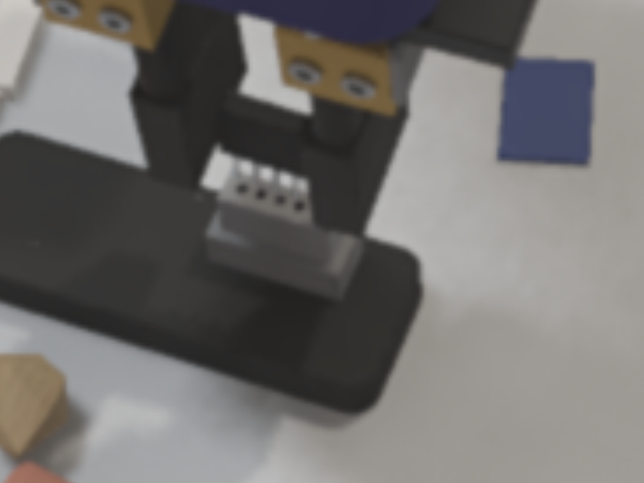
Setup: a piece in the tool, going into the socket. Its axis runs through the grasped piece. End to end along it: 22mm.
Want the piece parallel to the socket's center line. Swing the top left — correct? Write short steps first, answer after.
Bottom at (275,188)
20 mm back along its center line: (278,121)
If it were straight, that would be at (268,119)
The difference has a component of 9.6 px right
At about 6.26 px/mm, that's 9.6 / 6.26 = 1.5 mm
Its top leans asin(1.5 / 20) = 4° that way, so its bottom points left
Answer: Yes

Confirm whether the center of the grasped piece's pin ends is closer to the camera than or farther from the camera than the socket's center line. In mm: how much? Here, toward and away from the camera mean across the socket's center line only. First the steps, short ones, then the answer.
Bottom at (275,188), socket at (279,199)
Gap along the axis ≈ 12.3 mm
Pushed straight in, it lands at (279,229)
Its miss has a component of 30.0 px closer to the camera
Scale that way ≈ 4.95 px/mm
Offset = 30.0 / 4.95 = 6.1 mm
Answer: Closer, 6.1 mm

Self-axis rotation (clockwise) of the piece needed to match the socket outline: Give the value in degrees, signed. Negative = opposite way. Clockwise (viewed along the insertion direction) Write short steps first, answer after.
Across its bottom, its midline runs from (232,175) to (319,202)
Matched to the socket, that would run from (232,173) to (318,204)
So it's rolled about 2° counterclockwise
Answer: 2
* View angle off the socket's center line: 34 deg
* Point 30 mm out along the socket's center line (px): (269,96)
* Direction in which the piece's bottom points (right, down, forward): [-0.06, 0.62, 0.78]
